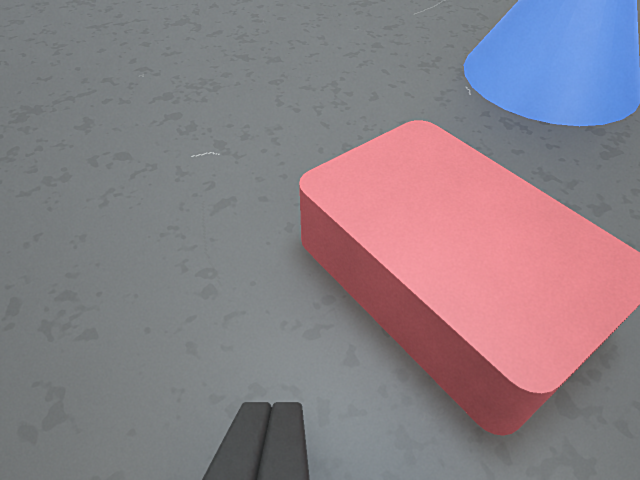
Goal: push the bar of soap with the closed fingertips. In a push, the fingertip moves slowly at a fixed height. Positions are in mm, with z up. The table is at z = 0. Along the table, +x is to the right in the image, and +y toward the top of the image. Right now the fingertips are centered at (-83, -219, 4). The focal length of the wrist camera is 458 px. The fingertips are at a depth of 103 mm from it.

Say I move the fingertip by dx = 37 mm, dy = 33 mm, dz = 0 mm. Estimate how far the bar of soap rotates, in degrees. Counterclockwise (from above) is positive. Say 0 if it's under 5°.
0

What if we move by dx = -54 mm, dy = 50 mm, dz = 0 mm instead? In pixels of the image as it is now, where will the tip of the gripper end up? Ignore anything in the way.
(100, 245)

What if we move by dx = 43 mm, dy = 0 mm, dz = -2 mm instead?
(458, 420)

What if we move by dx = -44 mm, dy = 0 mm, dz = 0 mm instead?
(77, 416)

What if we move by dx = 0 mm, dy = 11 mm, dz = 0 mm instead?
(275, 368)

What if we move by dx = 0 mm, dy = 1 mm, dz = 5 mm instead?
(271, 405)
